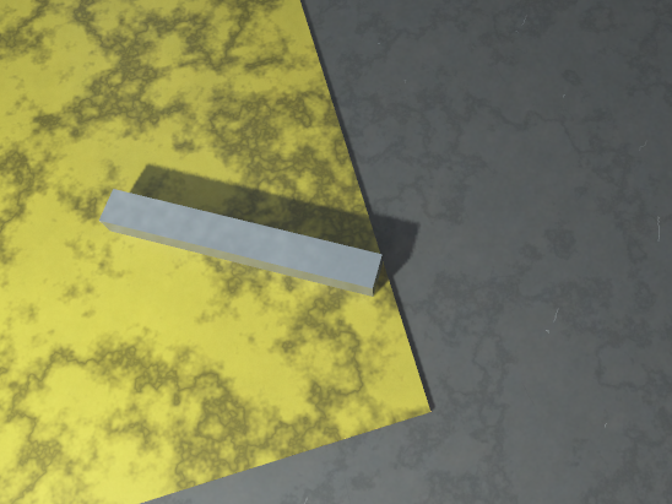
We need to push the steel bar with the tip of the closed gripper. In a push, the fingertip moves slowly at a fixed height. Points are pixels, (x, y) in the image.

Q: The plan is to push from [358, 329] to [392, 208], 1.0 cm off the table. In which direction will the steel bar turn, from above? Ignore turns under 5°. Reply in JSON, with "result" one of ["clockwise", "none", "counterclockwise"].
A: {"result": "counterclockwise"}
